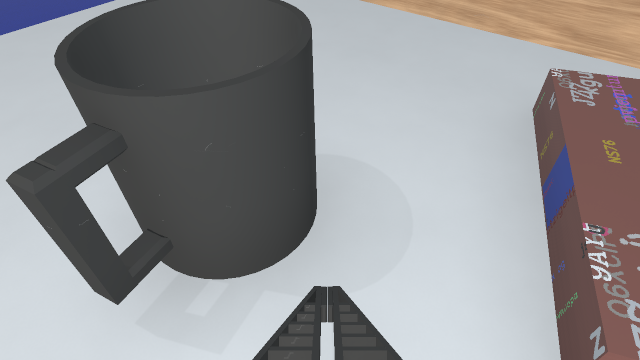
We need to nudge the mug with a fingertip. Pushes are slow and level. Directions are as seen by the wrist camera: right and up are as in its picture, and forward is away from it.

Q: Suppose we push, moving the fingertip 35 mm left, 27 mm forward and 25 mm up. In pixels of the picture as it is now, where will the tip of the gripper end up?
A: [246, 219]

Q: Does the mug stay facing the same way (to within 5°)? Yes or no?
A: Yes
